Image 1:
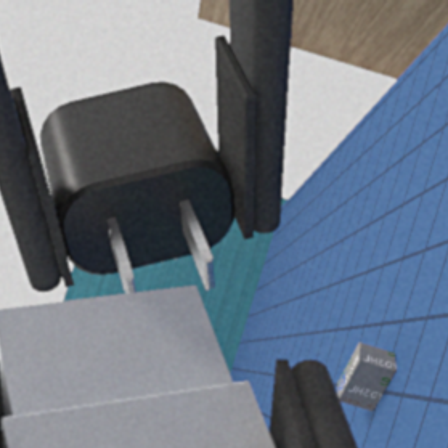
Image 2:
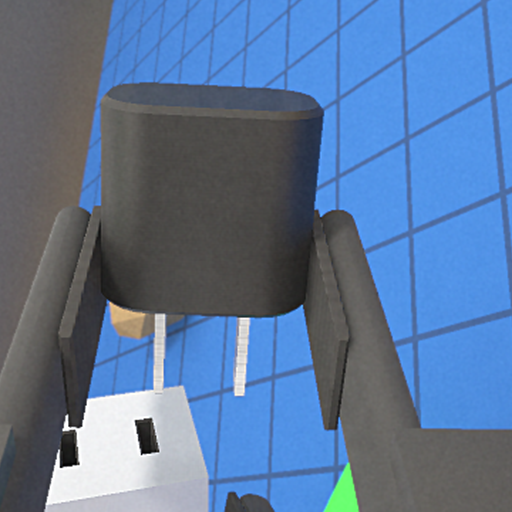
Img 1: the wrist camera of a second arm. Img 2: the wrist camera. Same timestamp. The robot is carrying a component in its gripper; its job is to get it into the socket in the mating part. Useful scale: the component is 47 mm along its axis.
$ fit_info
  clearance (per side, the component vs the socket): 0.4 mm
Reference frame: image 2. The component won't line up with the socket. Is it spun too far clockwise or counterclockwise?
It's spun 13° too far clockwise.
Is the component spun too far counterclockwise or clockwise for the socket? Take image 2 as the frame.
Clockwise
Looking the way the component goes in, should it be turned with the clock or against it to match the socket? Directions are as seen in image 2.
Against it
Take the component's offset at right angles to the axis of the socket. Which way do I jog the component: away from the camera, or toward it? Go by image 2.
toward
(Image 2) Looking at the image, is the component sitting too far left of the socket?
No
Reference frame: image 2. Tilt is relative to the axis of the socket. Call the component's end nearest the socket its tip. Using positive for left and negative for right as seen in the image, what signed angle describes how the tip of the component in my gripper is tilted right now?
3°
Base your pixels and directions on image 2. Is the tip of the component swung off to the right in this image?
No.
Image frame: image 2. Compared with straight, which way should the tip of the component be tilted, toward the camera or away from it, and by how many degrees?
Away from the camera, 10°
